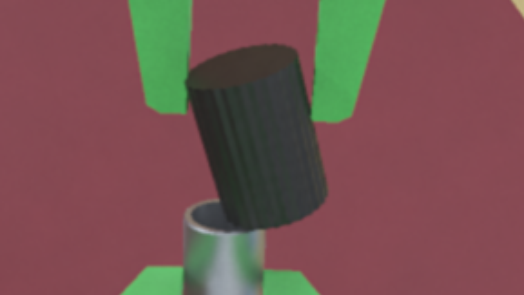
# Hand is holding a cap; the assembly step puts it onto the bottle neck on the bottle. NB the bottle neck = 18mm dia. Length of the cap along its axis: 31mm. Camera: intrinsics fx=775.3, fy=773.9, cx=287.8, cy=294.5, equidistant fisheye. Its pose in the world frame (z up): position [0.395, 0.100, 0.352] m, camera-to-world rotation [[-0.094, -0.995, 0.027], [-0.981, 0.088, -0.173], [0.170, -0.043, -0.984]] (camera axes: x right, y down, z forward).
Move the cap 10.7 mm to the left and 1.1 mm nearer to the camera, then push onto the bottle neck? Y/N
No. Tilt the cap's rear end 16.3 degrees to the right and 5.6 degrees further from the camera, pivoting on its leading end. Then make that move, and slide it straight on.
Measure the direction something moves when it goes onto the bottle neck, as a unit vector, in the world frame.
[-0.83, 0.05, -0.55]
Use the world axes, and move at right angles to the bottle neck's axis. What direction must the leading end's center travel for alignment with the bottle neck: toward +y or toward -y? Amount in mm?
+y, 10.7 mm
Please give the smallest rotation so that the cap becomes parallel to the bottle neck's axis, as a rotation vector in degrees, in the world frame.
[9, 3, -14]
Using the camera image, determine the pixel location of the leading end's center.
(275, 200)
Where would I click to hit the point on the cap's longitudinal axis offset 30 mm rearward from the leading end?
(242, 71)
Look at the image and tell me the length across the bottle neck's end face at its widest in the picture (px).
83 px
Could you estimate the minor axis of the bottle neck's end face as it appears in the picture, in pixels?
35 px
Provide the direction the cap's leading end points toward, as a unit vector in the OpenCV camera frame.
[0.21, 0.78, 0.58]
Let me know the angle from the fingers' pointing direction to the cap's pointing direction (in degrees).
17.2 degrees
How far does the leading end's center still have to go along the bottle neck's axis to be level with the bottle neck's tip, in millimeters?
3.6 mm
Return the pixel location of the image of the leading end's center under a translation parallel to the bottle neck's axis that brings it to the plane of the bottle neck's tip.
(274, 215)
